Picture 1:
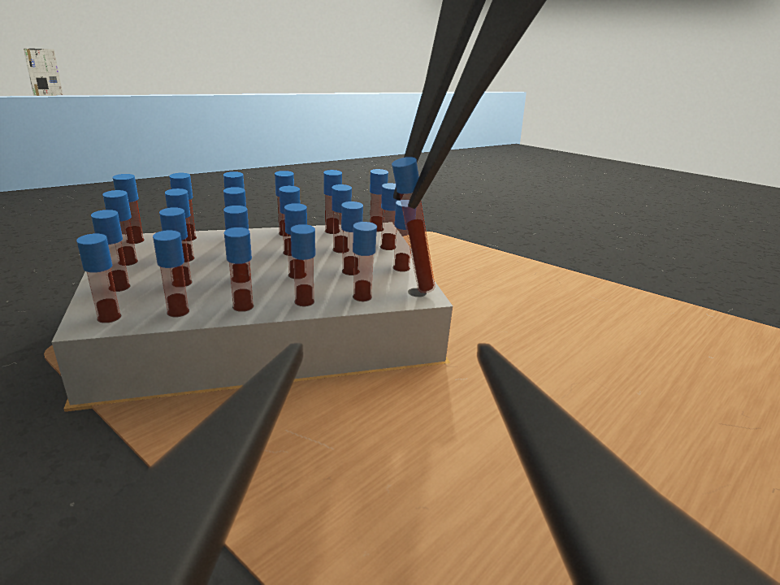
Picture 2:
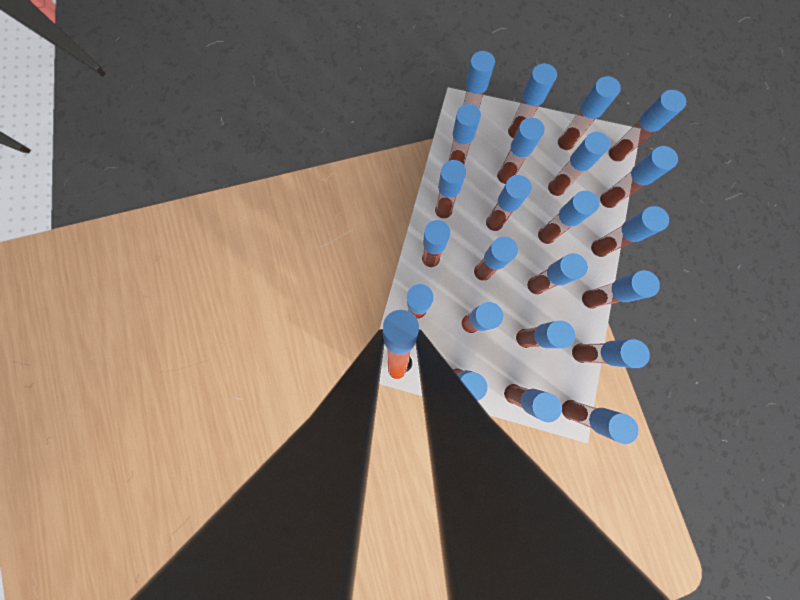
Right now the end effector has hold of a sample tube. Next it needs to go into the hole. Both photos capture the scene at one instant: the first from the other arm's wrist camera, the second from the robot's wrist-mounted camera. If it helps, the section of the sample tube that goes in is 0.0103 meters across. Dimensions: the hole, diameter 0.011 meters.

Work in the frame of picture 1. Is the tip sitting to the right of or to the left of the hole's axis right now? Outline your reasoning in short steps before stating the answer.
Tip at (426, 288), hole at (417, 292)
Gap along the axis ≈ 3.3 mm
Pushed straight in, it lands at (426, 293)
Its miss has a component of 9.0 px right
Scale that way ≈ 1.74 px/mm
Offset = 9.0 / 1.74 = 5.2 mm
Answer: Right

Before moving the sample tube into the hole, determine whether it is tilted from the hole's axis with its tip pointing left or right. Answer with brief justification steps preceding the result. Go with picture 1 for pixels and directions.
Tip at (426, 288)
50 mm back along its center line: (412, 209)
If it were straight, that would be at (435, 205)
The difference has a component of 22.0 px left
At about 1.9 px/mm, that's 22.0 / 1.9 = 11.6 mm
Its tail end leans asin(11.6 / 50) = 13° that way, so its tip points right
Answer: Right

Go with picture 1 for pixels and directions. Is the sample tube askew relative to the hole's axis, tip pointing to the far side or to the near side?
Far side
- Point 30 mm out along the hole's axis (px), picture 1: (421, 244)
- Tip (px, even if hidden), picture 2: (397, 370)
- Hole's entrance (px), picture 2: (403, 363)
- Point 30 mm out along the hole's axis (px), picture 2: (402, 365)
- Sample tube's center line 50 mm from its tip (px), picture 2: (399, 346)
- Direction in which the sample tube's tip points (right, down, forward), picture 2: [-0.03, 0.40, 0.91]
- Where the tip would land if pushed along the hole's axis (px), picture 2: (397, 369)
